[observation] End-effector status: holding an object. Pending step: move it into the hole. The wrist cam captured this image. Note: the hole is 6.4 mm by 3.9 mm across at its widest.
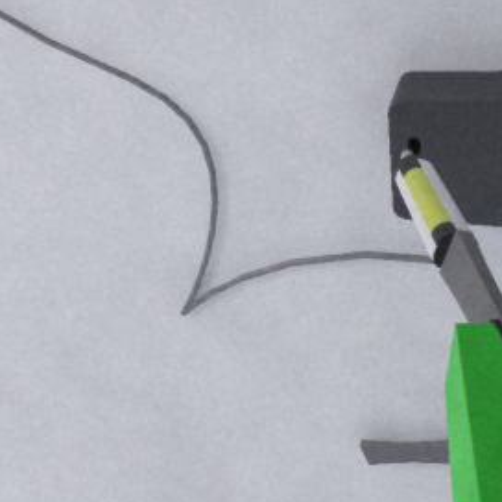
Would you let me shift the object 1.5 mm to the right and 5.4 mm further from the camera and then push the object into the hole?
No. Tilt the object's tail end 20.3° to the left and 3.5° further from the camera, pivoting on its tip. Turn it 19.5° anticlockwise, as seen from its tail end. Then make that move, and guide it straight in.
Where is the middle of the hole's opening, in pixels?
(414, 146)
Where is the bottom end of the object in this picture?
(405, 158)
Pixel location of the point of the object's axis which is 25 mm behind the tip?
(431, 206)
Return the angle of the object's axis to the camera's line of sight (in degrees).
31.4
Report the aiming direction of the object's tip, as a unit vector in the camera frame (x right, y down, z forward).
[0.00, -0.40, 0.92]
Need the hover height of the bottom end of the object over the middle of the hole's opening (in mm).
18.6
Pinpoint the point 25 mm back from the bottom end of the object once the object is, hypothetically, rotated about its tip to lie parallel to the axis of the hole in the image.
(393, 204)
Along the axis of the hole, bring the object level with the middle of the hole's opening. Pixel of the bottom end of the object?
(413, 130)
